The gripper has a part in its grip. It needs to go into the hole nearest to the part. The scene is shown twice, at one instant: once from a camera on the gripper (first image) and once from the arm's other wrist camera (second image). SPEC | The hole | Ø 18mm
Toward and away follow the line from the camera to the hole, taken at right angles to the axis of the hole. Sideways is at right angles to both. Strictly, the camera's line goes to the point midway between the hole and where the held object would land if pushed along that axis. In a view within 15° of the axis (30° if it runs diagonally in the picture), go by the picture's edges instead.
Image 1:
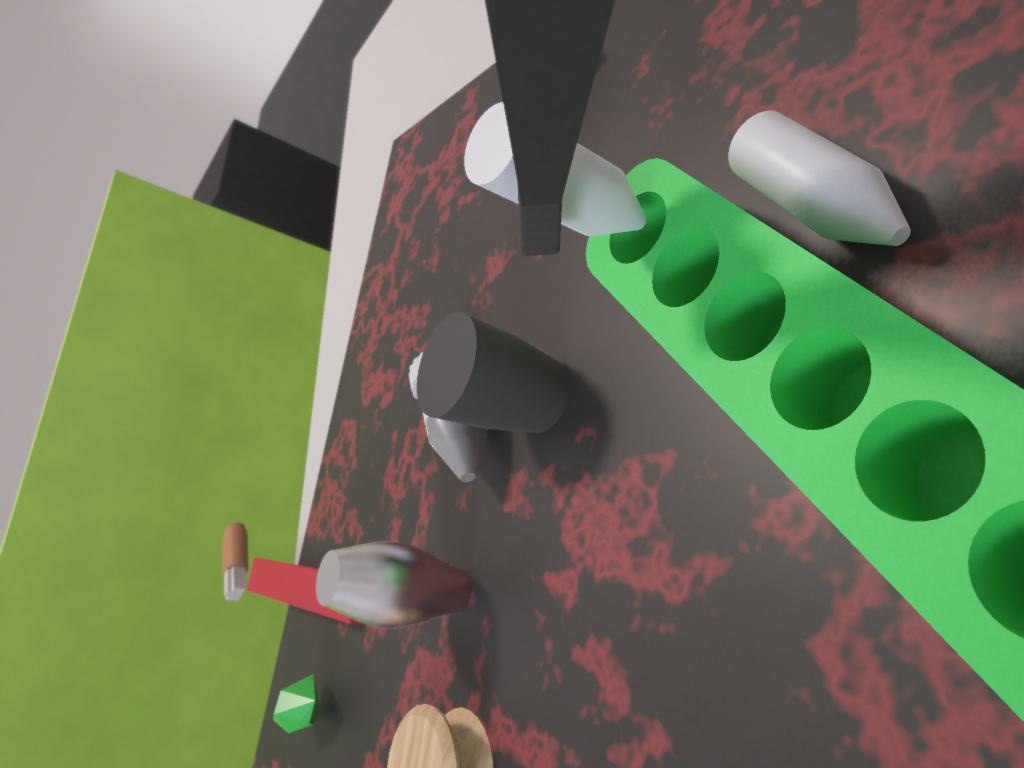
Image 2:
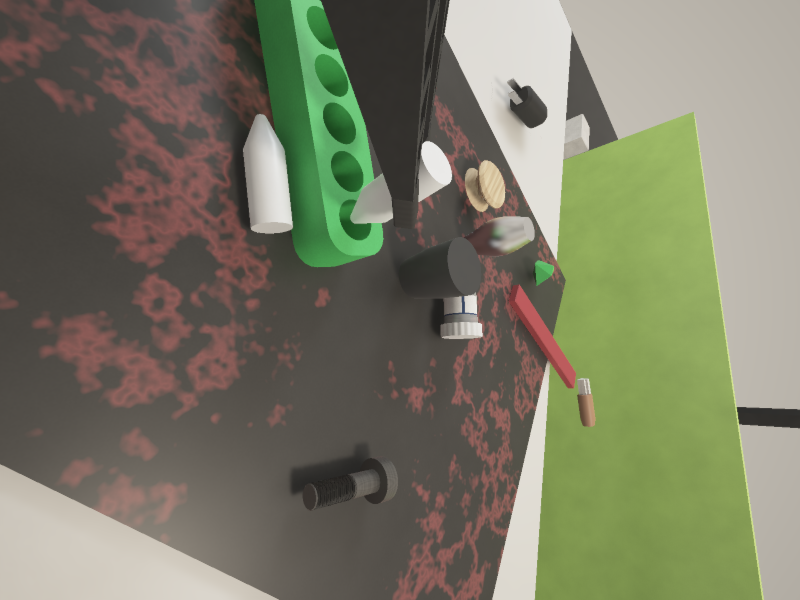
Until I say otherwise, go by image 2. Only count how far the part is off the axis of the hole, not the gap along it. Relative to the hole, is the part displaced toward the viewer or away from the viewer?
Toward the viewer
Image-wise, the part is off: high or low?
High
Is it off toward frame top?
Yes
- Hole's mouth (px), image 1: (636, 227)
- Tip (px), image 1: (639, 221)
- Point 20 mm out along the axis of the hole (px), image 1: (574, 193)
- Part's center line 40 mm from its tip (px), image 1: (515, 156)
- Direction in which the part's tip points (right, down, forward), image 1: [0.73, 0.17, 0.66]
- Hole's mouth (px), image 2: (355, 219)
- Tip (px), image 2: (353, 219)
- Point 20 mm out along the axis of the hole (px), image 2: (388, 206)
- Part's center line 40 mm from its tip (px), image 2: (423, 172)
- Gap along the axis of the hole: 0.4 mm
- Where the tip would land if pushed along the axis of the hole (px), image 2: (353, 219)
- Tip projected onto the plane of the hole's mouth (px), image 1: (640, 222)
